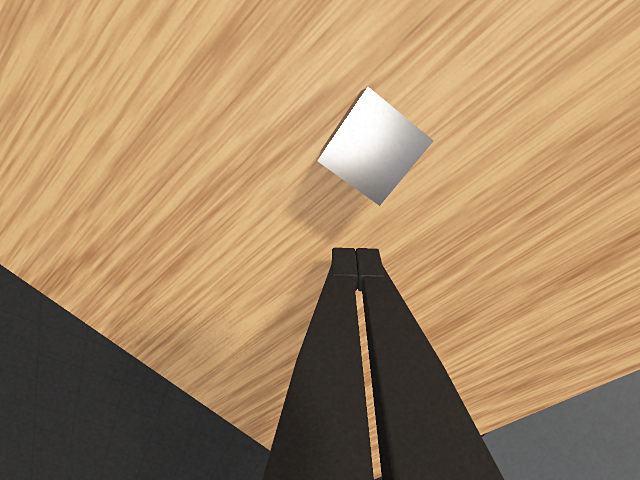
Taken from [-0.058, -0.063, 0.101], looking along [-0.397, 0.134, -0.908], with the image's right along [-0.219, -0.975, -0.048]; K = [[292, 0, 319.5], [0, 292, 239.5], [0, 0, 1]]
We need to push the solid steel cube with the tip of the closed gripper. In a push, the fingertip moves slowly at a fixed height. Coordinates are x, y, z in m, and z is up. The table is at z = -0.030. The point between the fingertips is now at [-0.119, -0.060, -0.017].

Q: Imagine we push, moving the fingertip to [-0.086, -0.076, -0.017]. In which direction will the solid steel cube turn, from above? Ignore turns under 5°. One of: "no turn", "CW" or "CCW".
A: CCW

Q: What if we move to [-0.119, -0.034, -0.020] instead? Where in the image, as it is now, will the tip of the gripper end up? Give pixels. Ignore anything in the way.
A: [299, 262]

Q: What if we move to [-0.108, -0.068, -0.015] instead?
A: [369, 231]

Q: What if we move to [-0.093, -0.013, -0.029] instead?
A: [246, 211]

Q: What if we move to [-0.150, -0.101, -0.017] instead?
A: [452, 295]

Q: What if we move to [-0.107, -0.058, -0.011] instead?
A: [347, 235]

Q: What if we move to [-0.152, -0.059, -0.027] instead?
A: [362, 299]
